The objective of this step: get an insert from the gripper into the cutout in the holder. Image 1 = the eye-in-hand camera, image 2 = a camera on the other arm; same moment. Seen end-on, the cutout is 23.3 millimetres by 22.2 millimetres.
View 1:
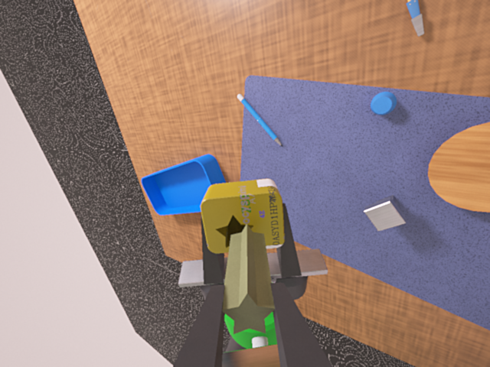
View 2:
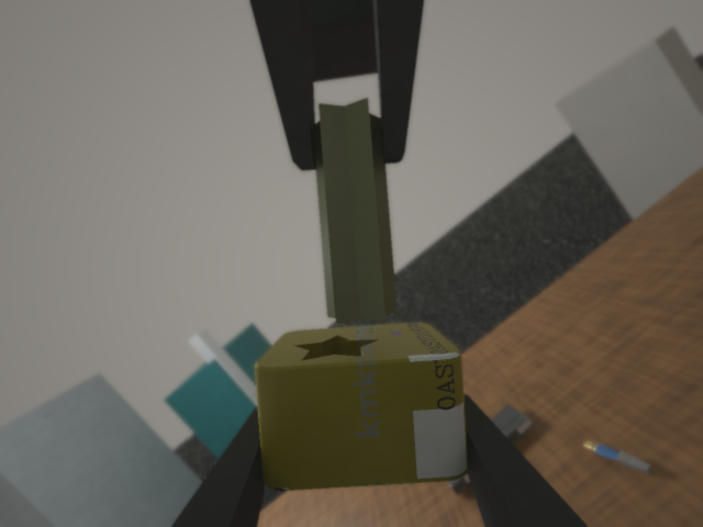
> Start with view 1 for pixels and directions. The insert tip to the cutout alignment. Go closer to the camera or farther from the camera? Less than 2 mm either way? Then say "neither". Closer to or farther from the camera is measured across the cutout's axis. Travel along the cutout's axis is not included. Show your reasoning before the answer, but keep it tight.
View 1: tip at [247, 239], cutout at [235, 232]
View 2: tip at [361, 316], cutout at [335, 346]
Let g be the gap along the axis, d the offset away from view 1's camera, and s the offset to the right in view 1
s ≈ 7.3 mm
In view 1 it looks 3.0 mm out along the axis: 0.51 g + 0.86 d - 0.05 s = 3.0
In view 2 it looks 6.8 mm out along the axis: 0.96 g - 0.26 d - 0.05 s = 6.8
Solving: g = 7.3 mm, d = -0.4 mm
Final answer: neither

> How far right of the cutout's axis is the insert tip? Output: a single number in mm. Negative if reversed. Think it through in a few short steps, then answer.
Tip at [247, 239], cutout at [235, 232]
Gap along the axis ≈ 7.3 mm
Pushed straight in, it lands at [247, 232]
Its miss has a component of 12.1 px right
Scale that way ≈ 1.67 px/mm
Offset = 12.1 / 1.67 = 7.2 mm
Final answer: 7.2

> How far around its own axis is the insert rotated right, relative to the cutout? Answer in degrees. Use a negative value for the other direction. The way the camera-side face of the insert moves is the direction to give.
3

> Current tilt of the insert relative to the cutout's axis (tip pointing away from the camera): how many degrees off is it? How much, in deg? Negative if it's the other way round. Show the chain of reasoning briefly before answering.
Tip at [247, 239]
50 mm back along its center line: [248, 313]
If it were straight, that would be at [250, 316]
The difference has a component of 3.2 px closer to the camera
At about 2.18 px/mm, that's 3.2 / 2.18 = 1.5 mm
Its tail end leans asin(1.5 / 50) = 2° that way, so its tip points farther from the camera
Final answer: 2

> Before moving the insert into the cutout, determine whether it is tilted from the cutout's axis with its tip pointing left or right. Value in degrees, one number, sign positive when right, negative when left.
1

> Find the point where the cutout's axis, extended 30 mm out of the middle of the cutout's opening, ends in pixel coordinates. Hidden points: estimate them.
[233, 266]

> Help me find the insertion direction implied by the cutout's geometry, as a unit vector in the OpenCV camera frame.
[0.00, -0.32, 0.95]

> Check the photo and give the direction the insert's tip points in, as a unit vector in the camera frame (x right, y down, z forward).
[0.01, -0.29, 0.96]

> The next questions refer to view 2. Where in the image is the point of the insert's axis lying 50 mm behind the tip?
[346, 121]

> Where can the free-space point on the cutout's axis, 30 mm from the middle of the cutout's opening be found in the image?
[327, 229]

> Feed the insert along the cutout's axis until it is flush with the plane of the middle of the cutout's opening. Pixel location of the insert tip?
[363, 345]

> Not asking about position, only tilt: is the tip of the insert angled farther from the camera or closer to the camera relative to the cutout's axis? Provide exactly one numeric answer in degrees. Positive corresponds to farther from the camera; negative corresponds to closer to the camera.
-2

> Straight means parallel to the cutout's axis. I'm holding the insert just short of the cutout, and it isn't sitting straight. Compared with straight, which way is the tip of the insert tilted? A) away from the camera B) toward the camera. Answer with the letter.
B
